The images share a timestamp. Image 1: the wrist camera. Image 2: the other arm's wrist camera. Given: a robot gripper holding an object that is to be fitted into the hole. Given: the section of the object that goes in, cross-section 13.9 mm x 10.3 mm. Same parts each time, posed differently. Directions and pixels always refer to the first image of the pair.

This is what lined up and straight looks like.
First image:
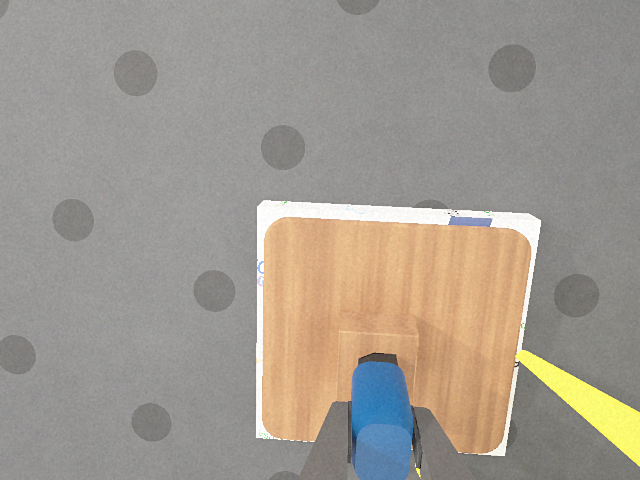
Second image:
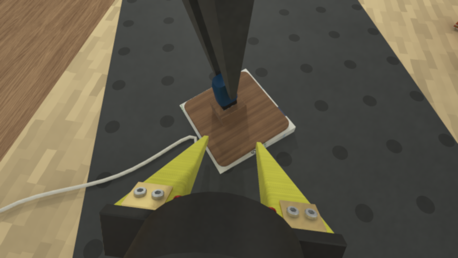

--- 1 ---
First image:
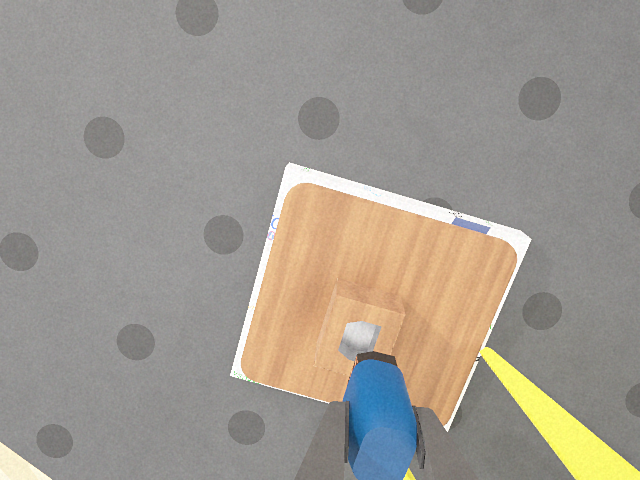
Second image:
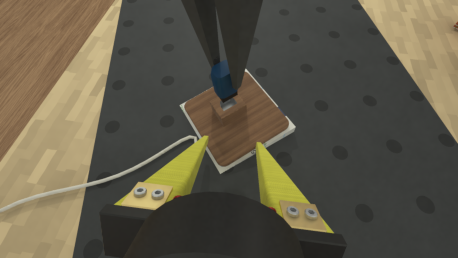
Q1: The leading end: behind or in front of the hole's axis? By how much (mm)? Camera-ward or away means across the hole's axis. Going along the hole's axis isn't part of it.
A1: 0.9 mm behind

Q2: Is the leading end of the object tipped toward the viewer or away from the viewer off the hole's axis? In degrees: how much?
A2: 1° toward

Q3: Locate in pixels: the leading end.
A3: (369, 372)

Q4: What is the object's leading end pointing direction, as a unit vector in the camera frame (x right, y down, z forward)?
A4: [0.00, -0.30, 0.95]
